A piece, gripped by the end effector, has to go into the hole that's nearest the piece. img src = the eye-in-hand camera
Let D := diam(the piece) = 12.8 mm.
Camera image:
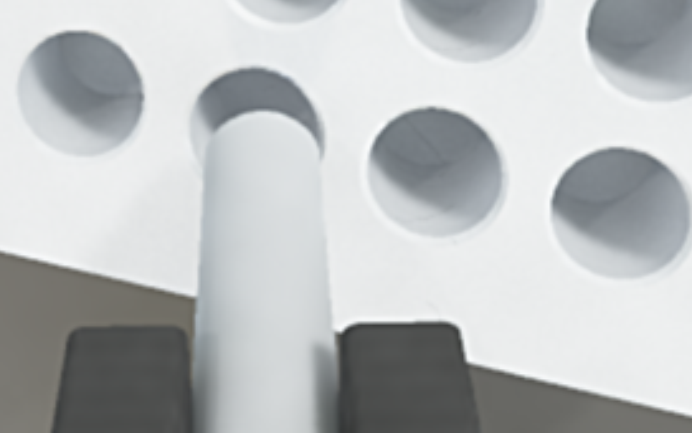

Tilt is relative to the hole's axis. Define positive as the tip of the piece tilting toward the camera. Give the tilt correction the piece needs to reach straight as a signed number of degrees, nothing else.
-13.5

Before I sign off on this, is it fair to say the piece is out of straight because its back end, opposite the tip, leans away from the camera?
Yes

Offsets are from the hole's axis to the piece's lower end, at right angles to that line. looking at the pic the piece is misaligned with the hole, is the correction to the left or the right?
to the left

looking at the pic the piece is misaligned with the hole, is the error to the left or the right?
to the right

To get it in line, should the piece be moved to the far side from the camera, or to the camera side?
To the far side from the camera, 1.1 mm.

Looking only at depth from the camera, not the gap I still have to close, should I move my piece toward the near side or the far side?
Toward the far side.

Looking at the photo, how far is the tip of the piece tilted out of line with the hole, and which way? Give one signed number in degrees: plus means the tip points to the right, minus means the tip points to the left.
-10.4°

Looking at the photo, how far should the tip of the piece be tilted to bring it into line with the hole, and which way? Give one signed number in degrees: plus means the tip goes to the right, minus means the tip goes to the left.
10.4°
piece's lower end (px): (261, 154)
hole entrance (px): (253, 135)
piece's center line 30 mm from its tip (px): (265, 401)
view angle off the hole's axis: 26.0°
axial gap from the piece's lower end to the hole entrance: 0.0059 m
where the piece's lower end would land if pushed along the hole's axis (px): (267, 130)
